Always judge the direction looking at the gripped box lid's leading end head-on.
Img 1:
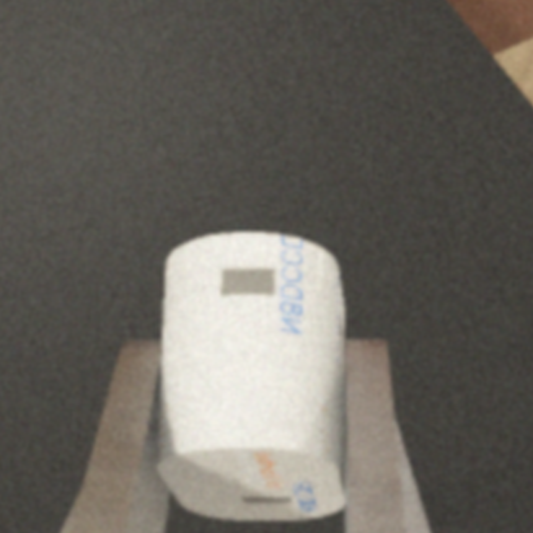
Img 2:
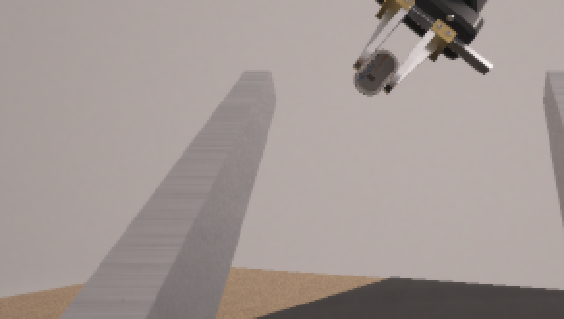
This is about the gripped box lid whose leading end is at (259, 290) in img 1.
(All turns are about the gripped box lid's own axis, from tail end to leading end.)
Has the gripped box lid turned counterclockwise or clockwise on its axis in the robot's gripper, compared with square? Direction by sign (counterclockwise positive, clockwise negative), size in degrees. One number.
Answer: -3.9

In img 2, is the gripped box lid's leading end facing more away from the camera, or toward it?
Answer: toward
